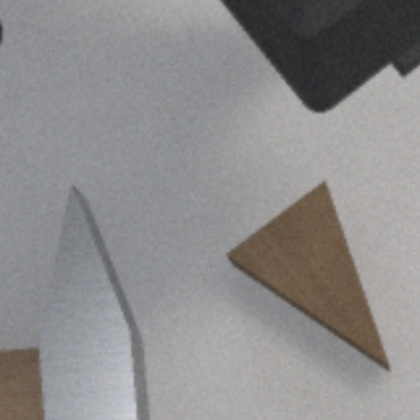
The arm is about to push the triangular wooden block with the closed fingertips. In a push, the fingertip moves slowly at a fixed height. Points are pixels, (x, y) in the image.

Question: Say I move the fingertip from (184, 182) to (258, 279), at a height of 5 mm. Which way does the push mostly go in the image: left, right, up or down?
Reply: down

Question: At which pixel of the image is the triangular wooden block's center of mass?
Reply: (315, 271)

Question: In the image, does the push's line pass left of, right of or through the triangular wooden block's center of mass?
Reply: Left of it

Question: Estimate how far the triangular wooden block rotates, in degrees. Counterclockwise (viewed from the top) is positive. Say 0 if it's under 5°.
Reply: 31
